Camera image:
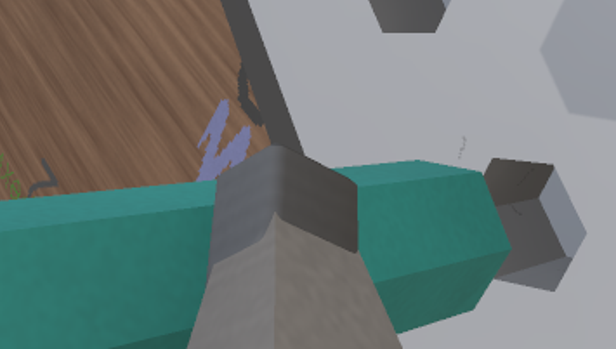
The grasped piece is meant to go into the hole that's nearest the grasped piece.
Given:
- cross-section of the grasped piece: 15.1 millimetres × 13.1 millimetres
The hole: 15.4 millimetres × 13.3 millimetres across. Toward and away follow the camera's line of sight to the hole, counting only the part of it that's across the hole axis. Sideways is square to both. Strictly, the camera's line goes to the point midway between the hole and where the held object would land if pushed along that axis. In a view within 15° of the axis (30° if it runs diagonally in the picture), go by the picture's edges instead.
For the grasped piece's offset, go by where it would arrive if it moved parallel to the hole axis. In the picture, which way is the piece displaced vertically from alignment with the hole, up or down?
Up

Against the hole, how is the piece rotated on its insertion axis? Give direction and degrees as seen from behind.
Clockwise 3°

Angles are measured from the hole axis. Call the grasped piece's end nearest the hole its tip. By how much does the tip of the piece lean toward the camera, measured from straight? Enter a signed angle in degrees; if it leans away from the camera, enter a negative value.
-2°

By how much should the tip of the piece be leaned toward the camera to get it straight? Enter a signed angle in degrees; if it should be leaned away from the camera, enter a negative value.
2°
